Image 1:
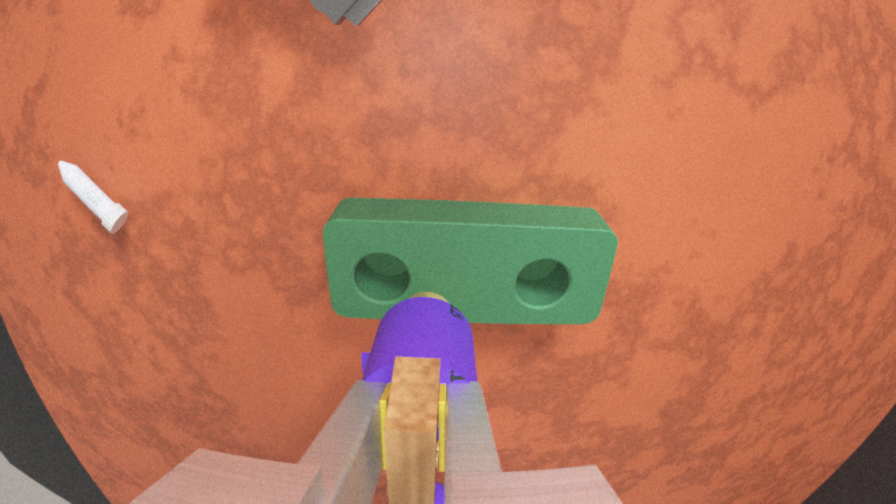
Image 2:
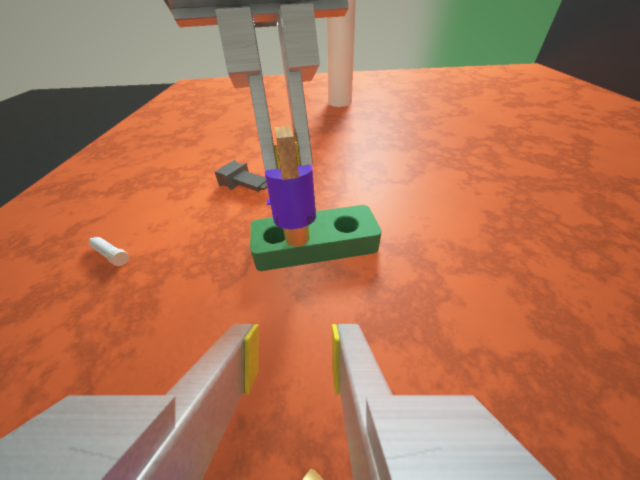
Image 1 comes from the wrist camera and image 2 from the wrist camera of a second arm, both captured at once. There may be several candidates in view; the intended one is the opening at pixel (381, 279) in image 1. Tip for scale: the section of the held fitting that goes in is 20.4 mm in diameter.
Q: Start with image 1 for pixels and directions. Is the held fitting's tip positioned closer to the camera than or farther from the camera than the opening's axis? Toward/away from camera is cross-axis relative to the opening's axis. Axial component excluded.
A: farther
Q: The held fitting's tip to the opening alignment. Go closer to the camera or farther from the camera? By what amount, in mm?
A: 11 mm closer
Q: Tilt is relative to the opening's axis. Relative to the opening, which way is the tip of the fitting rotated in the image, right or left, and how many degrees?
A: Right, 2 degrees
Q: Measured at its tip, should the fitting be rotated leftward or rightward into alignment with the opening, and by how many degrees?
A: Leftward, 2°
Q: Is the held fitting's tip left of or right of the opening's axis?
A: right
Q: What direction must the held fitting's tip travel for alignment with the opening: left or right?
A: left
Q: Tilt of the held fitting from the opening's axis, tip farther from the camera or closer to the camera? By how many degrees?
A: 10 deg farther
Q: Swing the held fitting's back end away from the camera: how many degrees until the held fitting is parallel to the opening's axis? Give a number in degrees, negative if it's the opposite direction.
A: 10
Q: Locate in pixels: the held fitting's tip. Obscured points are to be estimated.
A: (427, 314)
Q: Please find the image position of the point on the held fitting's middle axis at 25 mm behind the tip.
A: (423, 346)
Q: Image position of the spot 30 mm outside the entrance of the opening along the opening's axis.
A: (368, 327)
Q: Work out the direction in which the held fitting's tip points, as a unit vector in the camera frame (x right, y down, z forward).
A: [0.00, -0.31, 0.95]
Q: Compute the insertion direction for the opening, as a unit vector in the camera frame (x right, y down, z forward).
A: [0.00, -0.47, 0.88]
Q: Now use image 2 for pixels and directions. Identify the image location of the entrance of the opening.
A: (275, 234)
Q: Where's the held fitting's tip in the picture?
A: (297, 239)
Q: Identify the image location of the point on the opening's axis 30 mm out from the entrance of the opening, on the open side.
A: (270, 206)
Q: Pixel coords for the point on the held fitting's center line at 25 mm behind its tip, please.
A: (294, 213)
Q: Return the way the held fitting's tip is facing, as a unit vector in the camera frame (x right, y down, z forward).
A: [0.07, 0.83, 0.55]
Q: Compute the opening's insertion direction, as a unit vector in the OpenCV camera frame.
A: [0.04, 0.73, 0.69]
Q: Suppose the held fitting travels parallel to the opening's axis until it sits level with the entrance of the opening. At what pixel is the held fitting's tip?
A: (298, 241)
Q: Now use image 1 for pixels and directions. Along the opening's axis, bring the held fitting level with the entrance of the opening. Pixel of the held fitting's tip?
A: (427, 310)
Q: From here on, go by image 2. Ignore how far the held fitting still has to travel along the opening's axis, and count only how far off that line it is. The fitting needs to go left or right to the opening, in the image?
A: Left
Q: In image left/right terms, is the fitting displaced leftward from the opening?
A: No
